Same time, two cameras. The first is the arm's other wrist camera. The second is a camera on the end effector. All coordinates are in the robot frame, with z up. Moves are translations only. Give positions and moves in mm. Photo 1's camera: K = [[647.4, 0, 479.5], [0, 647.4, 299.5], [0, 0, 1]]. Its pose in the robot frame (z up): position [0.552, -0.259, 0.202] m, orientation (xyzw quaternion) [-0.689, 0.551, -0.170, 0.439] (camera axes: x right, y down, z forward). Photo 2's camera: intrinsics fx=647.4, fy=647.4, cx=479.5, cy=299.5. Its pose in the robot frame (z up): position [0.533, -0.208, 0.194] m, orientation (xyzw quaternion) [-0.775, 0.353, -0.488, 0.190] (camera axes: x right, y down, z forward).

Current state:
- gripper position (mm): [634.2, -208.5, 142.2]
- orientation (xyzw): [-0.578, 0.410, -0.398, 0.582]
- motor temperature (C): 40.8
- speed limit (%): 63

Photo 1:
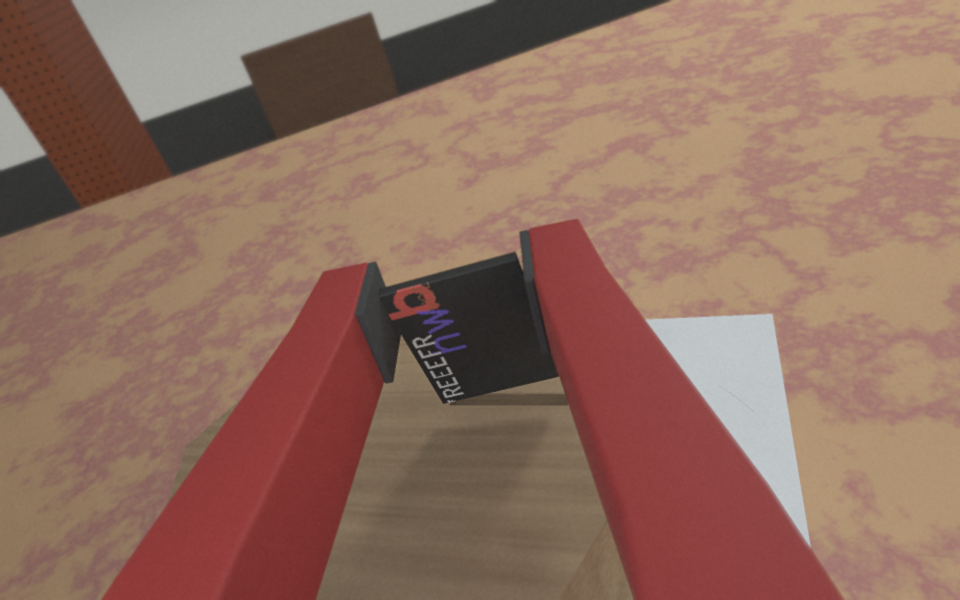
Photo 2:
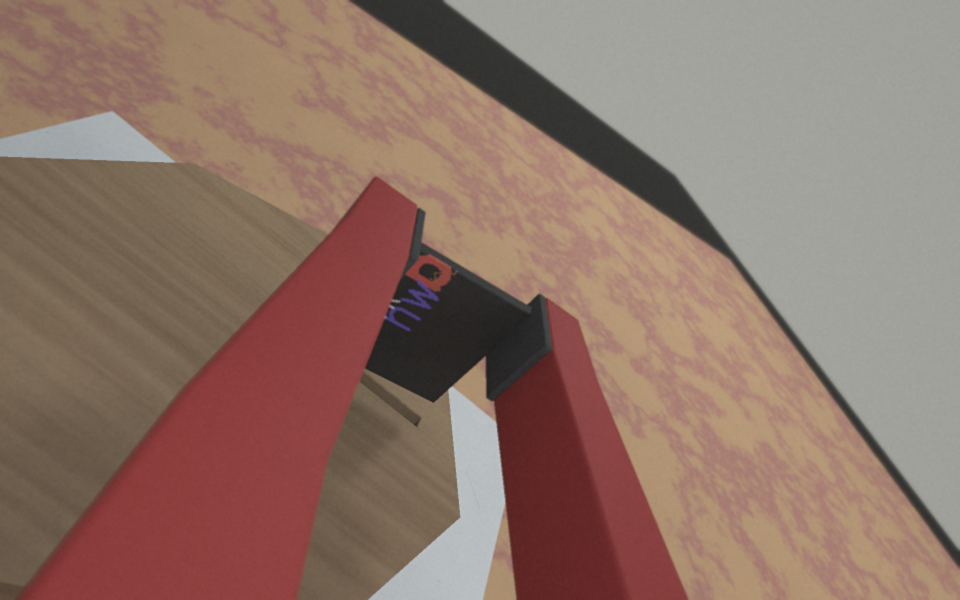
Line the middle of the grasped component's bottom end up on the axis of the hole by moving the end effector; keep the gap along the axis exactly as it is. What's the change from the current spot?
[1.3, 0.1, 0.0]
